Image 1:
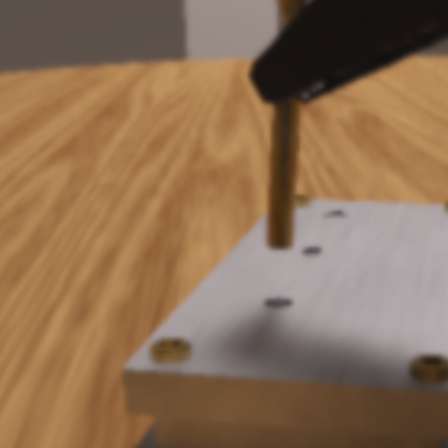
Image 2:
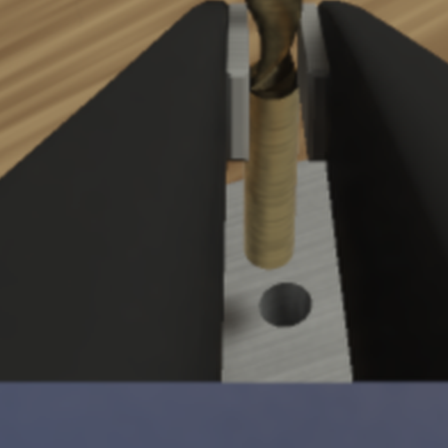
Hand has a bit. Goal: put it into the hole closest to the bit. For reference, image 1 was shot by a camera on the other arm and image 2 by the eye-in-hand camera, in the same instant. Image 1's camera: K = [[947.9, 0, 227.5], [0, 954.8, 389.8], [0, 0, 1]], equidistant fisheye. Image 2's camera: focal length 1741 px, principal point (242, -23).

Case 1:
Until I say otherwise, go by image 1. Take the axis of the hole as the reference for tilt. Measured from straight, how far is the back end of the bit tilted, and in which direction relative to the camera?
5°, away from the camera
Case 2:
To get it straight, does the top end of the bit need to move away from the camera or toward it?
Toward
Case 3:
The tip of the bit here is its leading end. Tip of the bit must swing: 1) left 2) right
2
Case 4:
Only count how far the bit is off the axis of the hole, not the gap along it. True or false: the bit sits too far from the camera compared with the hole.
False
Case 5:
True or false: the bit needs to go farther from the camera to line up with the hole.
True
